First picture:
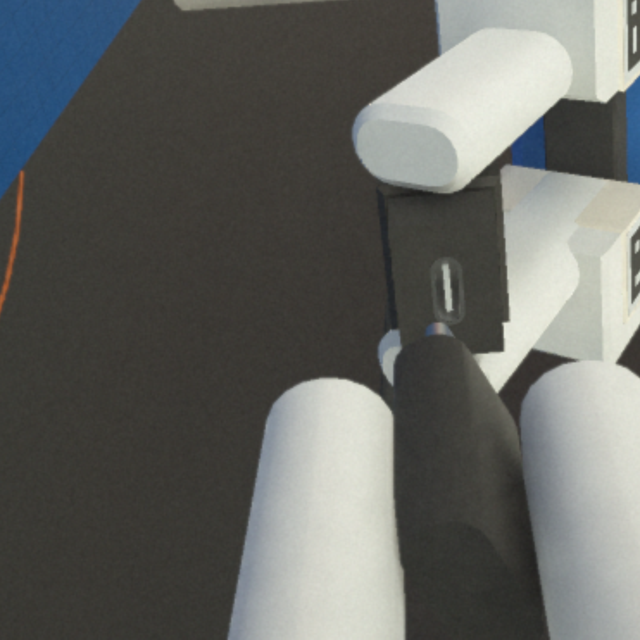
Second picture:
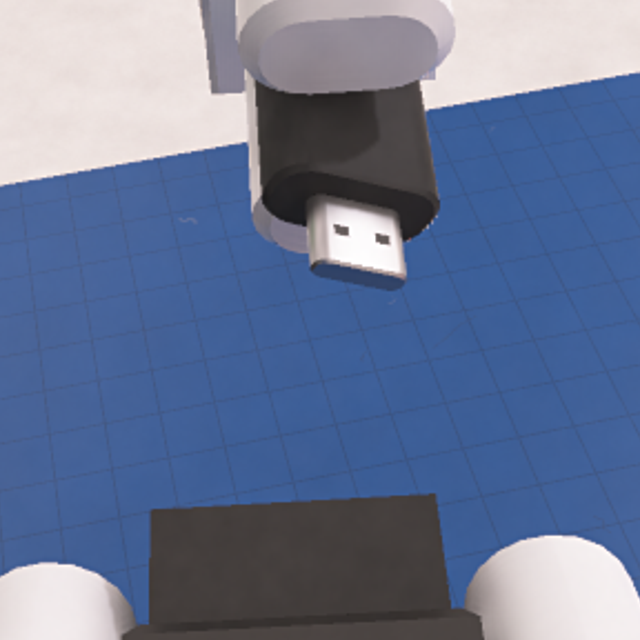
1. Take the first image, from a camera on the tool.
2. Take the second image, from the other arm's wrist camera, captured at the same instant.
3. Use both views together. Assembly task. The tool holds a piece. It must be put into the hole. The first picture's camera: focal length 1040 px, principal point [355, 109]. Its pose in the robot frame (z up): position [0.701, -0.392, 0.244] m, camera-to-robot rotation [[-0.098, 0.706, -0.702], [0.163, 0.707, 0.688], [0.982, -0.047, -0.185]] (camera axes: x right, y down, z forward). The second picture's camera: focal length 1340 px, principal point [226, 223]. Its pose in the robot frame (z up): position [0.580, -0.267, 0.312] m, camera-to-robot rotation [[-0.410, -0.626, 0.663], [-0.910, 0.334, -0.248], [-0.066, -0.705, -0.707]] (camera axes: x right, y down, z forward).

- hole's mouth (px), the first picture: [447, 291]
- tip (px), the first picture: [451, 353]
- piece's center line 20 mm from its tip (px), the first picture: [463, 493]
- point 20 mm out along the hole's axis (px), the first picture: [456, 391]
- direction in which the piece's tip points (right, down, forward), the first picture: [0.04, -0.36, 0.93]
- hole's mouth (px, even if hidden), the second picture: [295, 543]
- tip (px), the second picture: [359, 277]
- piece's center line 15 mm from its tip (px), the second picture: [343, 136]
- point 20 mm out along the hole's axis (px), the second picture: [279, 306]
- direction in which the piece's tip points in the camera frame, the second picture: [0.03, 0.79, -0.62]
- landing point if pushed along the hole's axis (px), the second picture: [388, 539]
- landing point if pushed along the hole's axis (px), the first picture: [442, 245]

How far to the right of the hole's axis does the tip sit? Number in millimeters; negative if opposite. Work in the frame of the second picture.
6.5

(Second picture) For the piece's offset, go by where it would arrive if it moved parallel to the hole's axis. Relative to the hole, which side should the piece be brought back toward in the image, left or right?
Left

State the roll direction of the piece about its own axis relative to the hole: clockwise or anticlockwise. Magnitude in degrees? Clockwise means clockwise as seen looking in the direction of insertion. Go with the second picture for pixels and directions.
24.4° anticlockwise

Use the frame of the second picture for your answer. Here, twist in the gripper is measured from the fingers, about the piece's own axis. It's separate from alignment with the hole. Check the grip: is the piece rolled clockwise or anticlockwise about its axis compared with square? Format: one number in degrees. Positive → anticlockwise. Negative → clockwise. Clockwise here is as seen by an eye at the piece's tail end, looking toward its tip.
24.4

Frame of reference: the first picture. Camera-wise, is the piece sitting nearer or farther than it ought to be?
nearer
